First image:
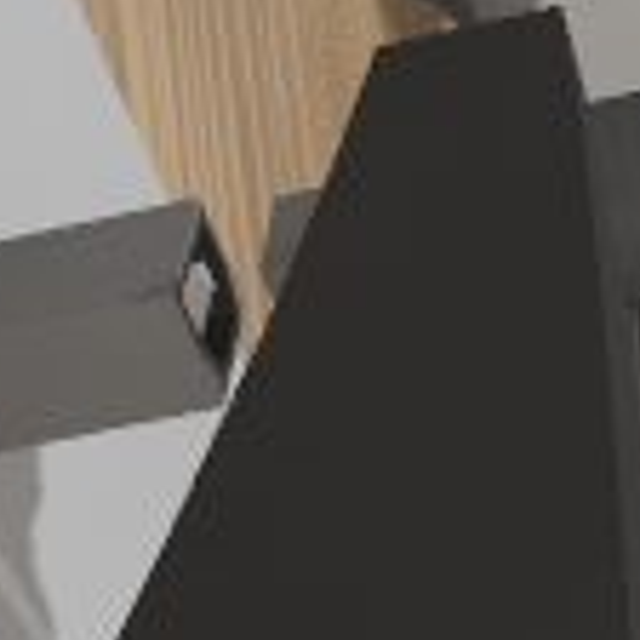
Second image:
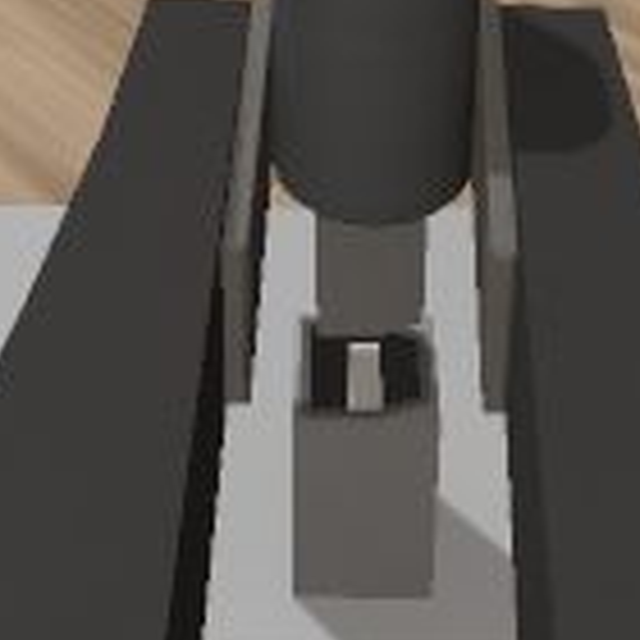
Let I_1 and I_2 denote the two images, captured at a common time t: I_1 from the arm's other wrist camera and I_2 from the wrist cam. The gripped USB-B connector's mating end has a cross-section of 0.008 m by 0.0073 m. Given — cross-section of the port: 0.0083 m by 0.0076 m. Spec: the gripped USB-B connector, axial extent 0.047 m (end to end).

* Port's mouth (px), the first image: [211, 299]
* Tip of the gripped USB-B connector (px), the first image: [283, 273]
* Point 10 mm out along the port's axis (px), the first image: [349, 270]
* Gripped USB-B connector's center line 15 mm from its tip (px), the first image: [490, 229]
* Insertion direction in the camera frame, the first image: [-0.97, 0.22, 0.11]
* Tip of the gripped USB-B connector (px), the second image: [368, 298]
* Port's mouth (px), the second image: [365, 367]
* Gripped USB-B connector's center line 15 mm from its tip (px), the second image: [372, 124]
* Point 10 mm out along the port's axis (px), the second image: [367, 256]
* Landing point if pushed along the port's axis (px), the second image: [367, 351]
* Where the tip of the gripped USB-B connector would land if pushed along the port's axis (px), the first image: [216, 287]

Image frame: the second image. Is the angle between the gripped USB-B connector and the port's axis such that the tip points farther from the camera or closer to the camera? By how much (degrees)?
0°

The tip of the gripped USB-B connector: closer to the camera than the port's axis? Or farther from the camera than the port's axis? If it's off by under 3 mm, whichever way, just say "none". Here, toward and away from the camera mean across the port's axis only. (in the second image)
none

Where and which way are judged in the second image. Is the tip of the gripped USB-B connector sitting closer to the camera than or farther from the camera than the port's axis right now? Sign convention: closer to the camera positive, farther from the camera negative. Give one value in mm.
-1.5

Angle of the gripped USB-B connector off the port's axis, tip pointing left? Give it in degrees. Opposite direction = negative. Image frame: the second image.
0

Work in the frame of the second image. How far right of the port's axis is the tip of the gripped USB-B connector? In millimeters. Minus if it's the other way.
0.1

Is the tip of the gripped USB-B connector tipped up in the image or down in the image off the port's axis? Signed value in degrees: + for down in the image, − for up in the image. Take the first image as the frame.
0
